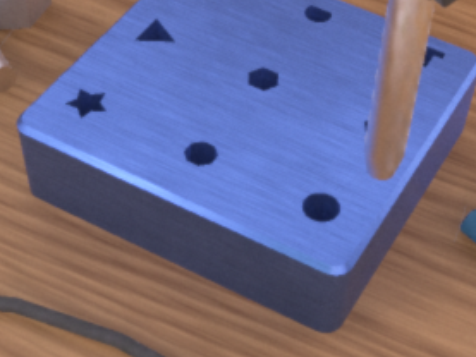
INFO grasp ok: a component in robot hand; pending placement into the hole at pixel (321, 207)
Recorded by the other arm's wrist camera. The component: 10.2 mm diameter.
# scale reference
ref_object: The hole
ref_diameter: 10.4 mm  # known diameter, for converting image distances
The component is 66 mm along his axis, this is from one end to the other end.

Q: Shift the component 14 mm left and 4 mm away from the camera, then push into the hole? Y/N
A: No. Tilt the component's back end 10° towards the camera, pivoting on its bottom. Then make that move, and push it straight in.
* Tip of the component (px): (380, 171)
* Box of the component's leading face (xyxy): [366, 163, 394, 180]
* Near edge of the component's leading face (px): (379, 179)
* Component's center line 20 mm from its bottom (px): (392, 104)
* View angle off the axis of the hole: 41°
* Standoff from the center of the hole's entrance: 21 mm
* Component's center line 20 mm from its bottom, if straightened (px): (391, 113)
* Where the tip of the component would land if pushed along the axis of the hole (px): (369, 225)
